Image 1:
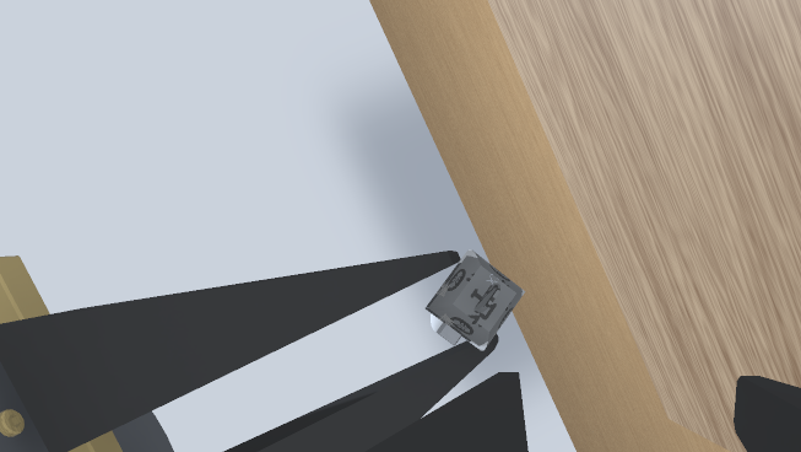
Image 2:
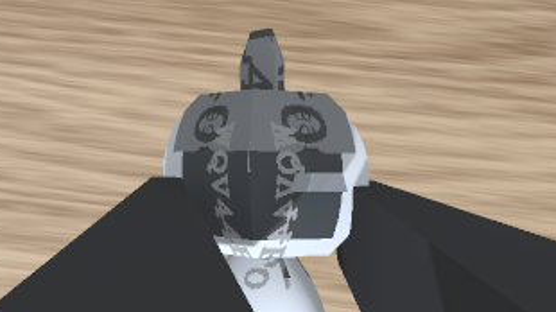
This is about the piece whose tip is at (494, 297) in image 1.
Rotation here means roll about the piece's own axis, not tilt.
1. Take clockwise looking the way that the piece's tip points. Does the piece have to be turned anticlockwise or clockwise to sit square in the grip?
Anticlockwise

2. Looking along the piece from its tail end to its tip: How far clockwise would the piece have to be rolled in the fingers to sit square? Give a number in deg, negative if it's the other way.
-27
